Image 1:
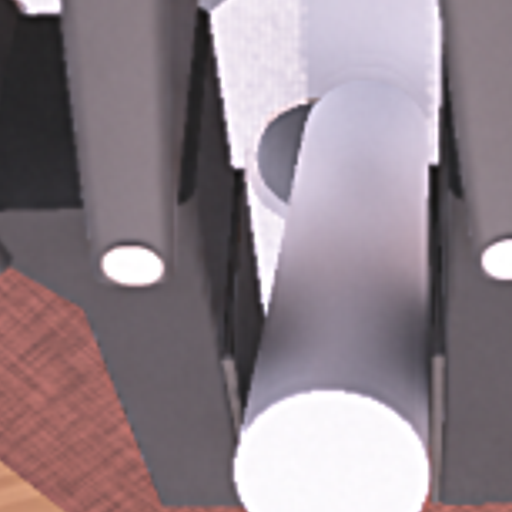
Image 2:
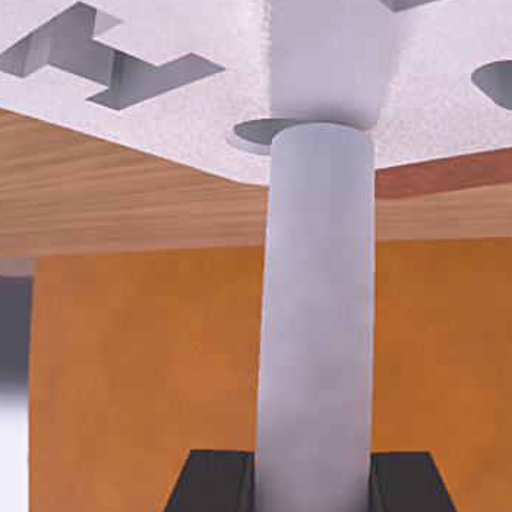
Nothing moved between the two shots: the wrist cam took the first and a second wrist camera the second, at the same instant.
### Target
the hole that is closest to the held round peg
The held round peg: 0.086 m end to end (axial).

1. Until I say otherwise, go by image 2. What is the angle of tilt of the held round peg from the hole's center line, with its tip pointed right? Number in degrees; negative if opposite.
1
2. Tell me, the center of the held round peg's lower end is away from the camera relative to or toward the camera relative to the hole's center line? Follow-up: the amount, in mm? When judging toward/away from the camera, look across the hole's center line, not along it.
Toward, 5.5 mm
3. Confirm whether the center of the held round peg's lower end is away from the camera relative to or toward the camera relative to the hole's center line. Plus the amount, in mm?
Toward, 5.5 mm
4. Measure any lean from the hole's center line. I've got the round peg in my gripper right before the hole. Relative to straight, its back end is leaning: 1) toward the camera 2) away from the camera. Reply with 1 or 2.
1
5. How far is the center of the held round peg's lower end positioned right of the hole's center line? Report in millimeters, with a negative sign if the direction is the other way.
7.4
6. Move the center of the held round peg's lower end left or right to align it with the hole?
Left
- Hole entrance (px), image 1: [317, 163]
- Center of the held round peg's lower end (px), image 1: [366, 139]
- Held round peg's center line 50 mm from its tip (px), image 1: [350, 298]
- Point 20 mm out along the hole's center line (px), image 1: [310, 233]
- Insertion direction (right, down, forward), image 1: [0.02, -0.58, 0.82]
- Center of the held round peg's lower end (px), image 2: [323, 146]
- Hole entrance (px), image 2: [282, 139]
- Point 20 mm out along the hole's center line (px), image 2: [278, 245]
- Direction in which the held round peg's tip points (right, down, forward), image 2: [0.04, -0.97, 0.24]
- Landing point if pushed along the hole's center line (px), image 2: [323, 130]
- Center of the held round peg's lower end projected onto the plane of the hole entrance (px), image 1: [367, 130]
